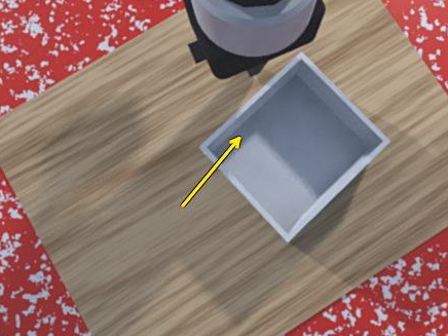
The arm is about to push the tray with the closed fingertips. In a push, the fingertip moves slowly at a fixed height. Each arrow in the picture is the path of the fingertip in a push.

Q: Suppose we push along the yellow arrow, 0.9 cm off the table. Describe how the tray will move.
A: It slides, and turns clockwise by about 25° (seen from above).
